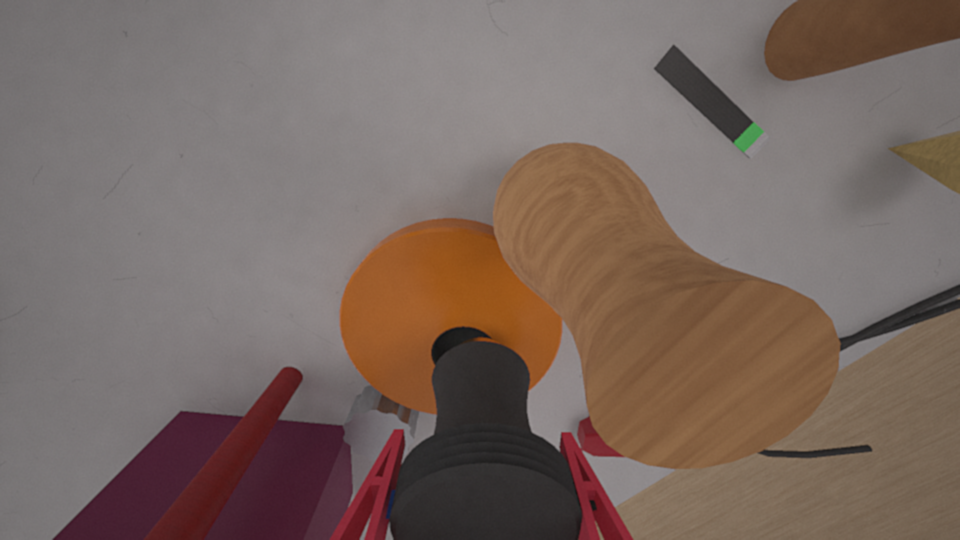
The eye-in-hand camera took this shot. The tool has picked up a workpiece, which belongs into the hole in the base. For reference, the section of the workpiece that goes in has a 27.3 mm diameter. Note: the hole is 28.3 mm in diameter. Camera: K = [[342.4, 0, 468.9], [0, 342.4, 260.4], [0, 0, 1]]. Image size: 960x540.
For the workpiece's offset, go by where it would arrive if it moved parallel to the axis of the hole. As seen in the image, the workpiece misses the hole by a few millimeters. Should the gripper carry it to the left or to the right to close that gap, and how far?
To the left, 7 mm
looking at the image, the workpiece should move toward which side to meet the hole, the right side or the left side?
the left side
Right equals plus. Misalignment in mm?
7 mm
